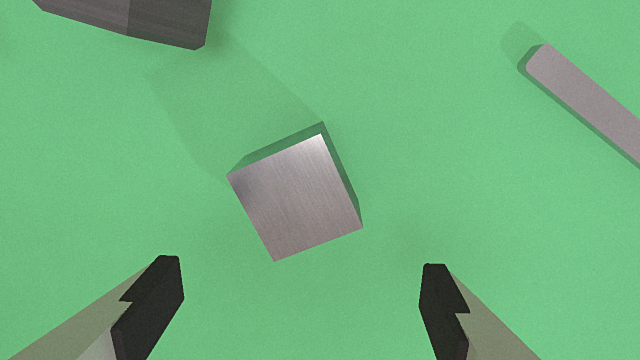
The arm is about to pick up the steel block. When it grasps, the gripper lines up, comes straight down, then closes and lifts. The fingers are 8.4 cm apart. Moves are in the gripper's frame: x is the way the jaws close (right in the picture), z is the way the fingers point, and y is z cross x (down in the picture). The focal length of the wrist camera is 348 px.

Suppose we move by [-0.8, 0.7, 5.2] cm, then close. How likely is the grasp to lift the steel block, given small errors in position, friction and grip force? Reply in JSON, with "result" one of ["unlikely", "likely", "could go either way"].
{"result": "could go either way"}

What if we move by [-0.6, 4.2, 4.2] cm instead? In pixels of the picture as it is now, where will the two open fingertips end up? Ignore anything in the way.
[214, 300] and [380, 306]

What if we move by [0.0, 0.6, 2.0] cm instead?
[204, 262] and [407, 268]

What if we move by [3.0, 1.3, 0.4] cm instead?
[268, 303] and [494, 311]

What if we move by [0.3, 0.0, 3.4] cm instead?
[219, 233] and [408, 239]

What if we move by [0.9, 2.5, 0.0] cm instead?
[212, 334] and [436, 343]
